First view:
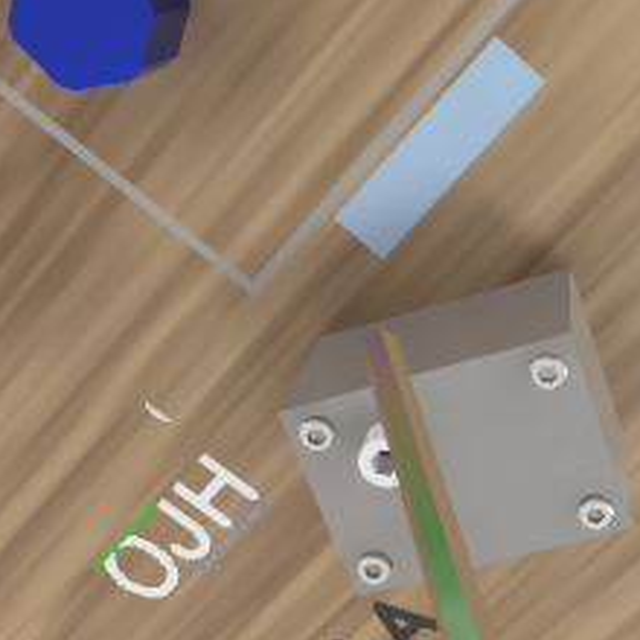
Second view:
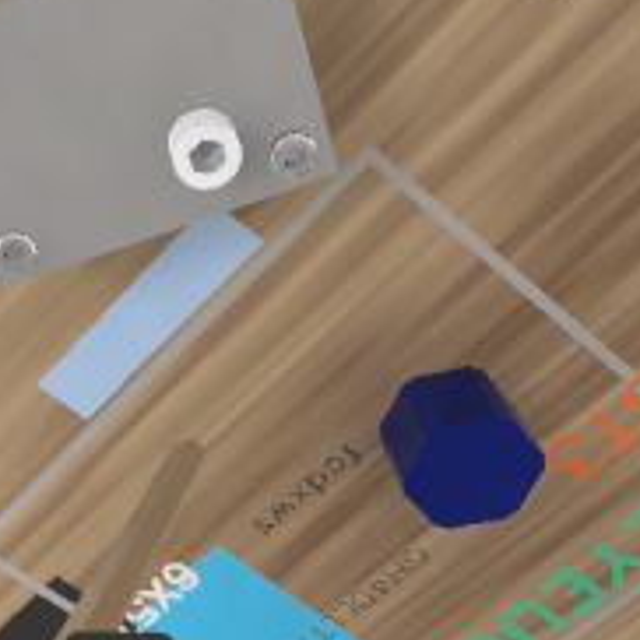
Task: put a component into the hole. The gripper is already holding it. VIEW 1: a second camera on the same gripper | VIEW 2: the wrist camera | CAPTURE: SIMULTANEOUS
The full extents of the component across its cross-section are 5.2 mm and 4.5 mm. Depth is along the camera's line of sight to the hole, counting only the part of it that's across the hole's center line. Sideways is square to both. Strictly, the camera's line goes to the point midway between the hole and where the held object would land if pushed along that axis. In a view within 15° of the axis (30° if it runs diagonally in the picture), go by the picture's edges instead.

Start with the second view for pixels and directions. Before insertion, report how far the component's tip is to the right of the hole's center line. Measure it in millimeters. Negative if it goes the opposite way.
-12.5
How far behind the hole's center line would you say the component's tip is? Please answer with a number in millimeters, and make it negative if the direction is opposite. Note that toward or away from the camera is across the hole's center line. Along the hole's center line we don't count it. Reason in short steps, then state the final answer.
The second view: tip at (189, 455), hole at (207, 157)
The first view: tip at (379, 343), hole at (385, 463)
Let g be the gap along the axis, d the offset away from the second view's camera, and s the offset to the right in the second view
s ≈ -12.5 mm
In the second view it looks 36.5 mm out along the axis: 0.38 g + 0.92 d + 0.08 s = 36.5
In the first view it looks -15.0 mm out along the axis: 0.53 g - 0.72 d + 0.46 s = -15.0
Solving: g = 24.3 mm, d = 30.7 mm
Final answer: 30.7
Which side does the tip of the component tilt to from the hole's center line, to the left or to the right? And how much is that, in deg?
16° right
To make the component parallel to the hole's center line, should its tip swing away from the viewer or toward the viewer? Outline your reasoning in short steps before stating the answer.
Tip at (189, 455)
30 mm back along its center line: (133, 554)
If it were straight, that would be at (220, 602)
The difference has a component of 53.5 px toward the viewer
At about 6.77 px/mm, that's 53.5 / 6.77 = 7.9 mm
Its tail end leans asin(7.9 / 30) = 15° that way, so its tip points away from the viewer
Final answer: Toward
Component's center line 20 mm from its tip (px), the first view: (406, 435)
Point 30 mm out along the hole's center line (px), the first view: (349, 571)
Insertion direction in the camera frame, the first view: [0.02, -0.33, 0.94]
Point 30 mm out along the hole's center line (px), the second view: (240, 250)
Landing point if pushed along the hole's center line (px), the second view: (171, 365)
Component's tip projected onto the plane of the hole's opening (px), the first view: (405, 282)
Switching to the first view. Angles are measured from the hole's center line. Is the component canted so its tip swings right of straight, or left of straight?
Left
